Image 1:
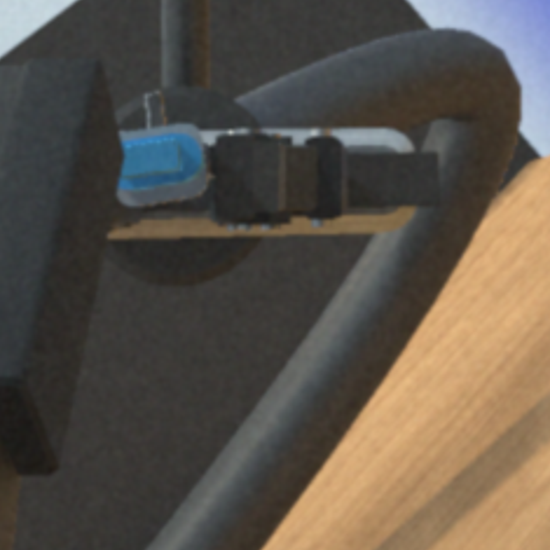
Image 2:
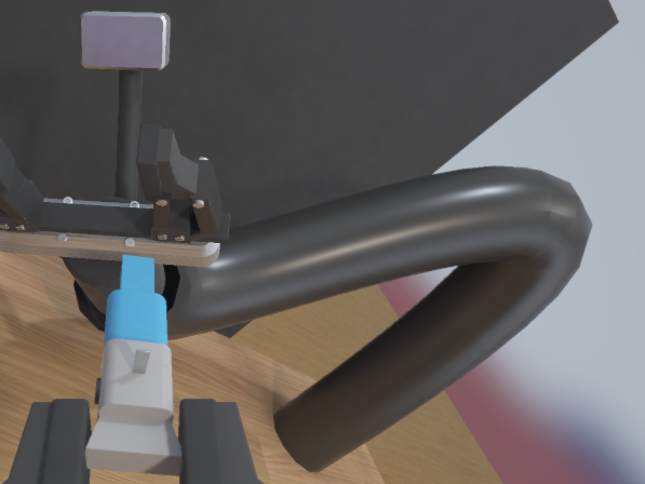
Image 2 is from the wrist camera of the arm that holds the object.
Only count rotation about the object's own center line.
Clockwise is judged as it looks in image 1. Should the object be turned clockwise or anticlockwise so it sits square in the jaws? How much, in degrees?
clockwise, 8 deg

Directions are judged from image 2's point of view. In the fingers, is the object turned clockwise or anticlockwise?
clockwise
